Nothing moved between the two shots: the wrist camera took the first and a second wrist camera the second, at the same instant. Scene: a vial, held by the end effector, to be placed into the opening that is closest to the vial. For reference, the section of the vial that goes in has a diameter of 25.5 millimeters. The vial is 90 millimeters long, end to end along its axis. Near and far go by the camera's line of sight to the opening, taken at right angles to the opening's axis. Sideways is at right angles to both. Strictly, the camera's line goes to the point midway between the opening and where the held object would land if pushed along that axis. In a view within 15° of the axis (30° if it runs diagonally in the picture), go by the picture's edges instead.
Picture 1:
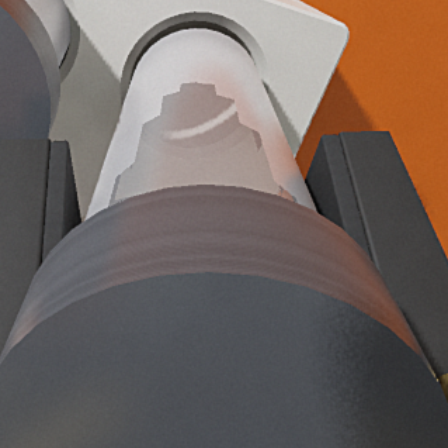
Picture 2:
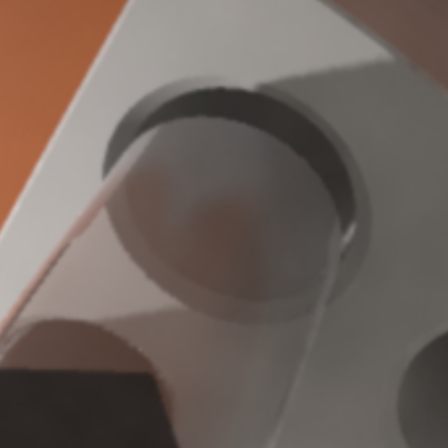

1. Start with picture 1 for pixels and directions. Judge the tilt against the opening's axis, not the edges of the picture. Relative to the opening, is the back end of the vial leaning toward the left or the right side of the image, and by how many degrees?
Toward the left side, 5 degrees
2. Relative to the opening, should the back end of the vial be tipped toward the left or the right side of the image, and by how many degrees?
Toward the right side, 5 degrees
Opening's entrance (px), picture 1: (194, 89)
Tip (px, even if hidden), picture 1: (194, 93)
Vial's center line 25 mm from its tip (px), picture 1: (196, 136)
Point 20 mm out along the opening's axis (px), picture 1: (206, 120)
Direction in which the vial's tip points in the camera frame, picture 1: [0.08, -0.44, 0.89]
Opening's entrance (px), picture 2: (233, 206)
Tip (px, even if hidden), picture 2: (226, 220)
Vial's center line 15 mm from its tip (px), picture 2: (184, 299)
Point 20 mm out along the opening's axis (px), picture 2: (181, 296)
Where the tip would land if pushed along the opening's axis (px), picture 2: (232, 208)
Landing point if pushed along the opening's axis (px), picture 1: (193, 89)
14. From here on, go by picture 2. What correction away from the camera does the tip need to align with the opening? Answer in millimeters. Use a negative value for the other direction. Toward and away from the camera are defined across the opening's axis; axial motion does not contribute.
0
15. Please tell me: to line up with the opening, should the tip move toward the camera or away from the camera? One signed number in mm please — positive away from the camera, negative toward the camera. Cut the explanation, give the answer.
0
